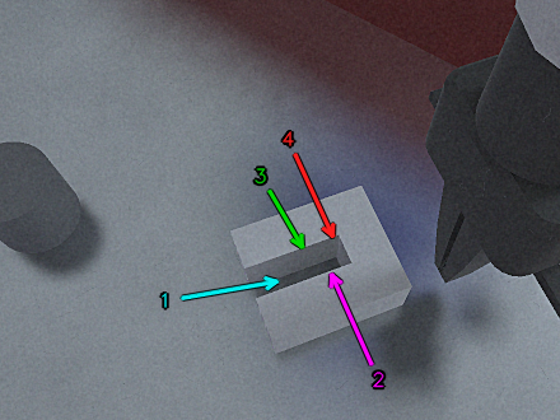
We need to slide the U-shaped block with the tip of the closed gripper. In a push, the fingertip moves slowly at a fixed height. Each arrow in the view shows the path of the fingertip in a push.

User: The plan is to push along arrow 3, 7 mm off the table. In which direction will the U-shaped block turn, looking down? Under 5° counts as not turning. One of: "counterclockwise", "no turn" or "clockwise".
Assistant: no turn
